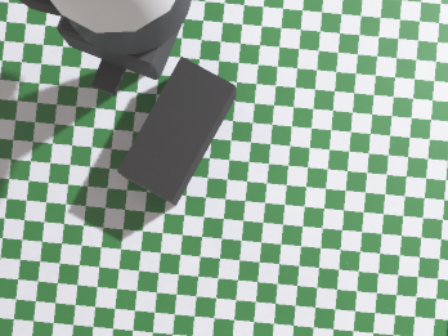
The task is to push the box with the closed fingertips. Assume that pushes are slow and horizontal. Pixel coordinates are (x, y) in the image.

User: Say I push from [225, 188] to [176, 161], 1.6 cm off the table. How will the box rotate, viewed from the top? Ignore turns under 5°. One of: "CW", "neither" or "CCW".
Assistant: CW
